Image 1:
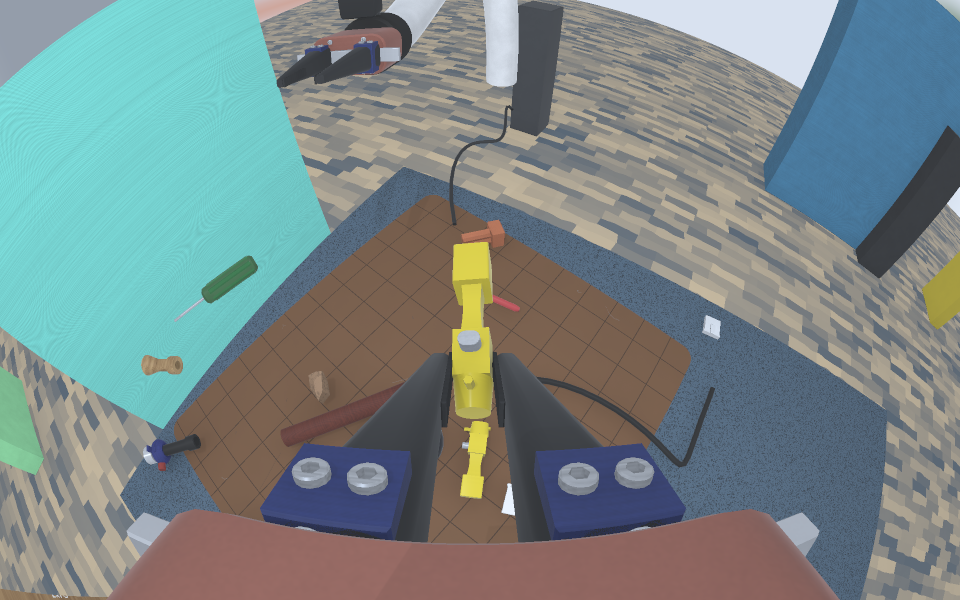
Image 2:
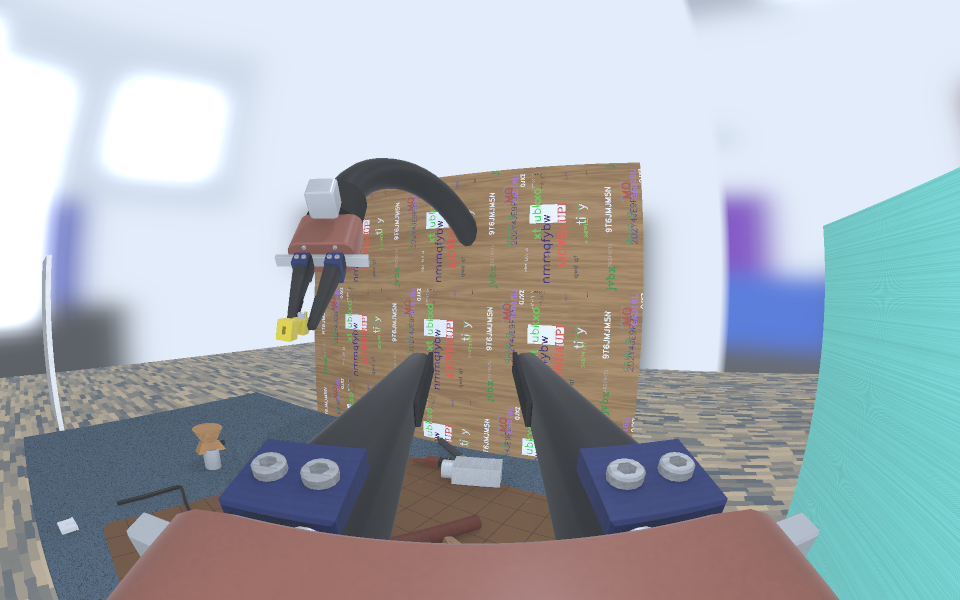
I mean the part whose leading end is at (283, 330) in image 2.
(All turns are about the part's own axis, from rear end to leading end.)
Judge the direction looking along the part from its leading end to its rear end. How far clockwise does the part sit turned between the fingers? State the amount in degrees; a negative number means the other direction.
7
